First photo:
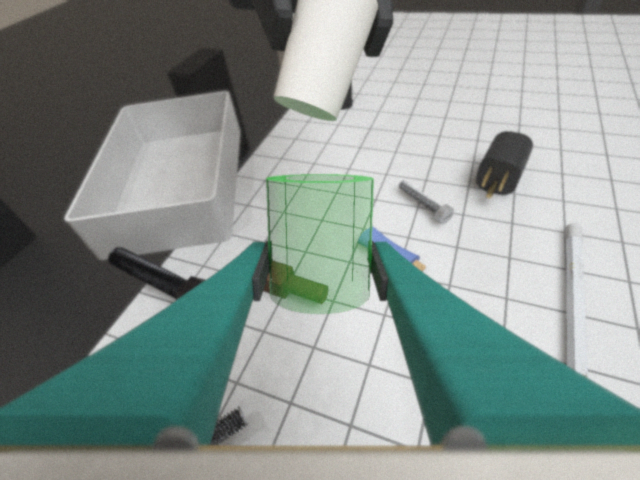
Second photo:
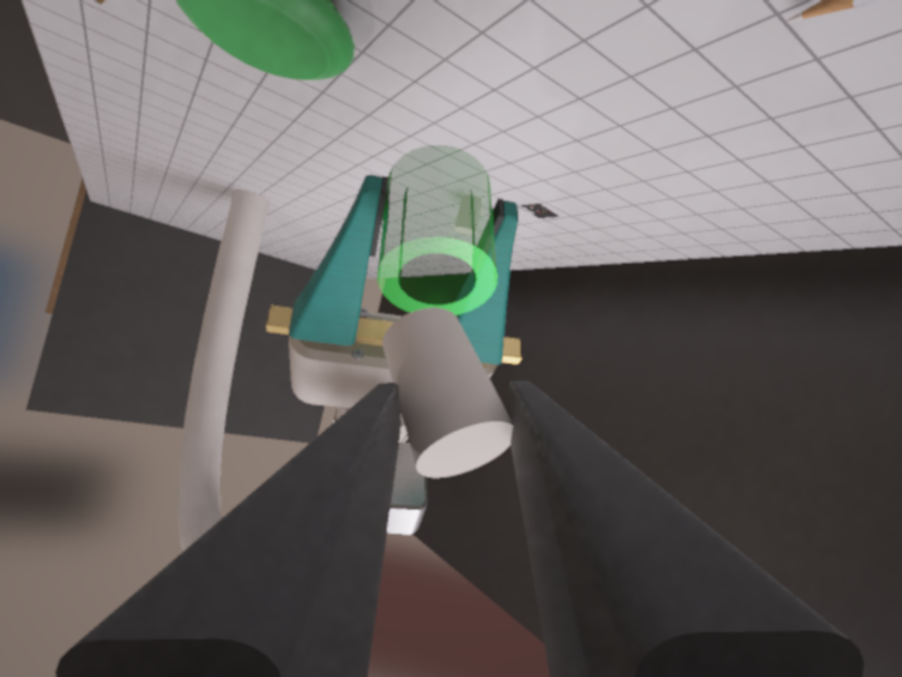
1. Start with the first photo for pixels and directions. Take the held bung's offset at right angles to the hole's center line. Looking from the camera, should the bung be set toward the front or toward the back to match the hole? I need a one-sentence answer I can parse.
It should be set toward the front.
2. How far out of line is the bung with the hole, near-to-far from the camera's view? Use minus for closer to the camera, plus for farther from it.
+2.0 mm
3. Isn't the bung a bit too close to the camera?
No
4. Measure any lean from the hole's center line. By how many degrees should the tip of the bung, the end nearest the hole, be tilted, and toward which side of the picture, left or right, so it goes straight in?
18° to the right
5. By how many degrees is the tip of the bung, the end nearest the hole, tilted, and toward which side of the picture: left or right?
18° to the left
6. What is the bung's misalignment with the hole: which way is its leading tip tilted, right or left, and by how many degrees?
Left, 18 degrees
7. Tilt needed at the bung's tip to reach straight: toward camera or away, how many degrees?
Away, 6°
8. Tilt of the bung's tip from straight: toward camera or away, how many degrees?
Toward, 6°
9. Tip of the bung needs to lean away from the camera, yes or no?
Yes
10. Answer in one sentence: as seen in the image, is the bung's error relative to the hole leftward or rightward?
Its error is leftward.
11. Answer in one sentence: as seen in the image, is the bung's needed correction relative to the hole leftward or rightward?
Its needed correction is rightward.
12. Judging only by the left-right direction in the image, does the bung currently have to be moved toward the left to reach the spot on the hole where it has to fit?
No
